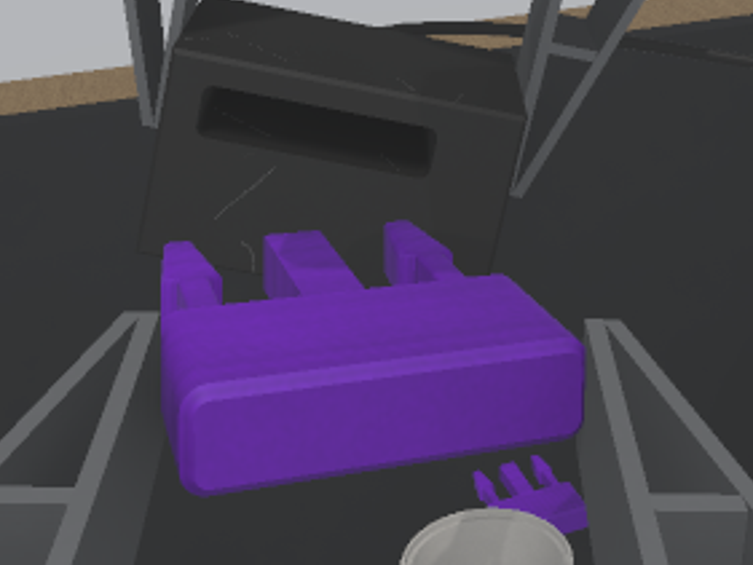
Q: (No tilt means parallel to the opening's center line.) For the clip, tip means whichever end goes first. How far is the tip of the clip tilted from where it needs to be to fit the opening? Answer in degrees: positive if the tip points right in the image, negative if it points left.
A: -16°
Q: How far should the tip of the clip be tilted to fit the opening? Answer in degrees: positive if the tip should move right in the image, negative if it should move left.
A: +16°
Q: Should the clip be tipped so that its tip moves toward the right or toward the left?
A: Its tip should move toward the right.
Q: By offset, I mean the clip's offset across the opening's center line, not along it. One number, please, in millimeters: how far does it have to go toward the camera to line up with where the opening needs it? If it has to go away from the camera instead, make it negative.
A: +3 mm
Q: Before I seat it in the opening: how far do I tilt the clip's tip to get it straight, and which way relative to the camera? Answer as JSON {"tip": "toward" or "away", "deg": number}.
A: {"tip": "toward", "deg": 10}
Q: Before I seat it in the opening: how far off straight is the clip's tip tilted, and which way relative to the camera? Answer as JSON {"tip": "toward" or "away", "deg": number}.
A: {"tip": "away", "deg": 10}
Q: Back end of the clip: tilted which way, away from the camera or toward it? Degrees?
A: Toward the camera, 10°
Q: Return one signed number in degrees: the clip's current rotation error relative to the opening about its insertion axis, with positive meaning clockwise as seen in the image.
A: -10
